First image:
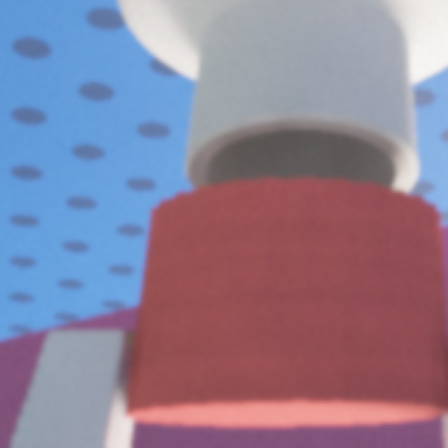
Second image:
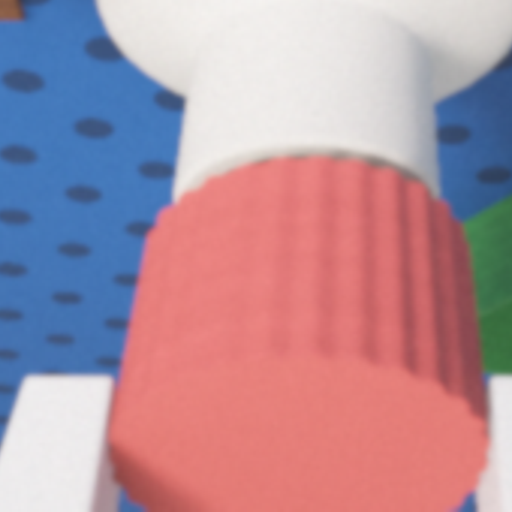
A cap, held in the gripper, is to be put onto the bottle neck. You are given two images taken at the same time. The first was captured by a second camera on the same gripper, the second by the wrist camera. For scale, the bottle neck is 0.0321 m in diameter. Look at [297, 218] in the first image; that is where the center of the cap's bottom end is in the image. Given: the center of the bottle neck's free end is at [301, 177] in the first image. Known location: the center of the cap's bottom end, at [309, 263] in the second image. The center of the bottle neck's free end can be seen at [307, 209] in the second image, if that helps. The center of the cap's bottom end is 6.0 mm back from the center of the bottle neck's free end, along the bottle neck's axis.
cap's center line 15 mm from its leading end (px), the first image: [292, 351]
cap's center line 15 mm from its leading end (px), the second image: [303, 395]
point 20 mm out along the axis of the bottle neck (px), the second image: [300, 393]
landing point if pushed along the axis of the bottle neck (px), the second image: [311, 212]
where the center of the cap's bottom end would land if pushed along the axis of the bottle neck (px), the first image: [298, 173]

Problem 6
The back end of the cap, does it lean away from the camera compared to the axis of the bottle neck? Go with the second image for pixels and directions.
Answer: no

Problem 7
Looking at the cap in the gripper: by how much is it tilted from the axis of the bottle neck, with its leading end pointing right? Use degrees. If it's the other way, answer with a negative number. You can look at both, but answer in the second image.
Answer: 0

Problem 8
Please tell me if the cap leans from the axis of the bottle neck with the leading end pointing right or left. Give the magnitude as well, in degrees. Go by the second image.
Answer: 0°
